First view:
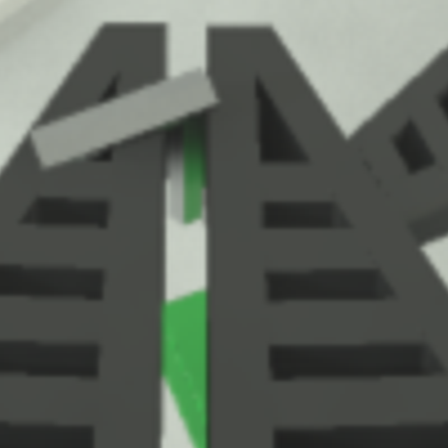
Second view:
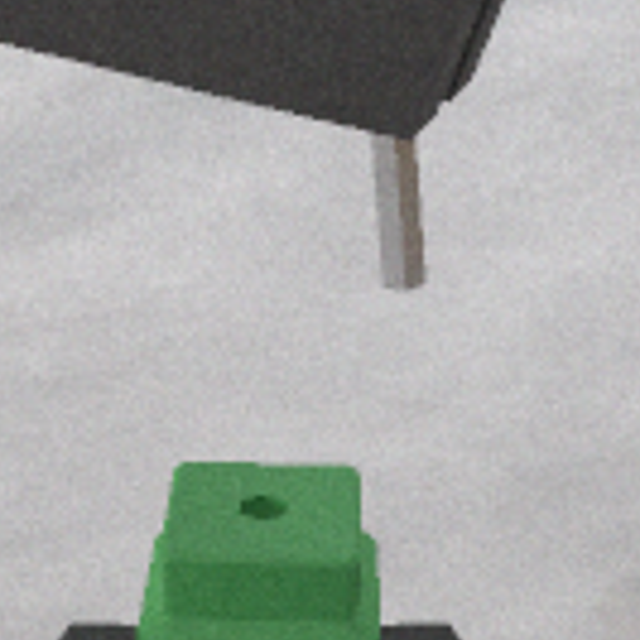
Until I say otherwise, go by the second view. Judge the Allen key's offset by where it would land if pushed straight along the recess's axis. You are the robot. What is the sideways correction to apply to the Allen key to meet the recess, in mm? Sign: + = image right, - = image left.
-9 mm
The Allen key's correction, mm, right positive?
-9 mm
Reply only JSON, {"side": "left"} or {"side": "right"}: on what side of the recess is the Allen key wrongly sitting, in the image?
{"side": "right"}
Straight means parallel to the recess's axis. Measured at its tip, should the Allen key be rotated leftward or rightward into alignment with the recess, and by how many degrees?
Leftward, 6°
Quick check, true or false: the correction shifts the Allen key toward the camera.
True
